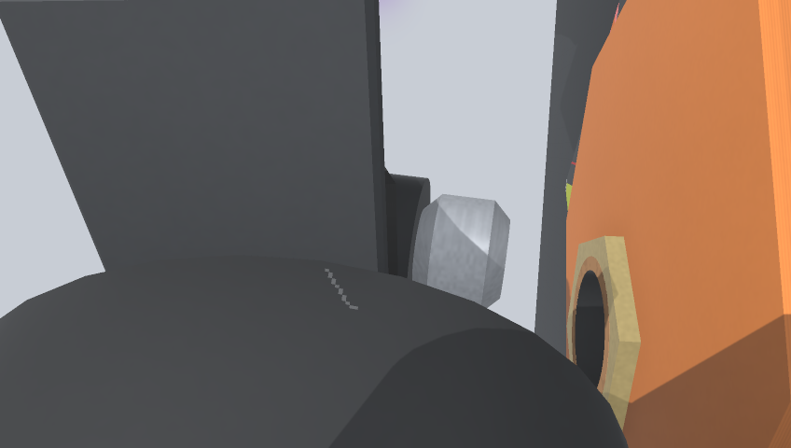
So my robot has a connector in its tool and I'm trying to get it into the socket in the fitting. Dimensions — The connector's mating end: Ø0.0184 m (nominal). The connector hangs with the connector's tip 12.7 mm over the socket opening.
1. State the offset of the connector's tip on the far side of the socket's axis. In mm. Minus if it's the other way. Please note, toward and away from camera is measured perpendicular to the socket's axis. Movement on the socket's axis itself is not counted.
3.3
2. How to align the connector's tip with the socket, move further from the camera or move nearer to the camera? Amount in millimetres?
3.3 mm nearer
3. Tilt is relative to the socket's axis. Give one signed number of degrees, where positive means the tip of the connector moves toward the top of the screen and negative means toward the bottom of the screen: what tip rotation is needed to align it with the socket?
5.2
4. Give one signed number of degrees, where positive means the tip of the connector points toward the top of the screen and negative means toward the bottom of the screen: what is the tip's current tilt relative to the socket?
-5.2
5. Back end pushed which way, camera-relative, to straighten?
Toward the camera.
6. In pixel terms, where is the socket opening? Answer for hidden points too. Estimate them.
(588, 332)
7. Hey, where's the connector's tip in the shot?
(504, 259)
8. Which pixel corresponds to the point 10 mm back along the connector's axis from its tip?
(443, 250)
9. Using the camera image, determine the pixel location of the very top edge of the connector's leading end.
(509, 219)
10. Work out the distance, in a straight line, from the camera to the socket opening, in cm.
10.0 cm
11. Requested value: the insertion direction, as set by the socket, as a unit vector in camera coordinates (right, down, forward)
[1.00, 0.05, -0.07]
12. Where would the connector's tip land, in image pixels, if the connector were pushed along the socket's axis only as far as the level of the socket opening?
(585, 263)
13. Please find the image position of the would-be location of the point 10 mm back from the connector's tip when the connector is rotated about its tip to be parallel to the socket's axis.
(442, 255)
